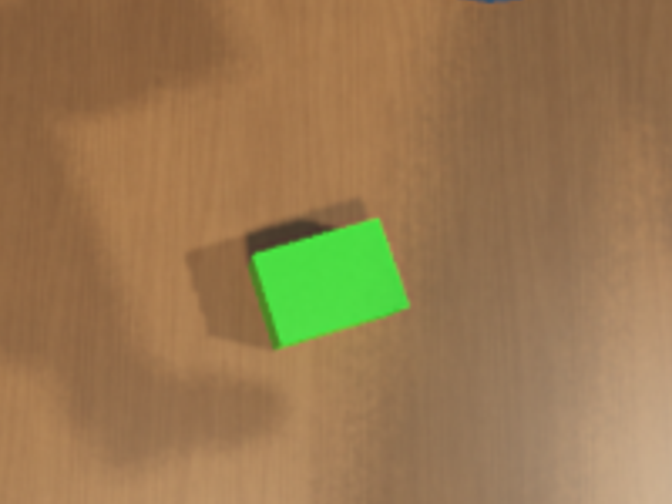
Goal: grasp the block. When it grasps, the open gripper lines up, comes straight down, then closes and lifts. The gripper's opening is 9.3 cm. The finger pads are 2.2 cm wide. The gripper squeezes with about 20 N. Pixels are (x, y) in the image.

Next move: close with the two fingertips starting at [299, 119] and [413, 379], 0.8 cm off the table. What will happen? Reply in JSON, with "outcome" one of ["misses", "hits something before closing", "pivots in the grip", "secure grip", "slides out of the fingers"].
{"outcome": "secure grip"}
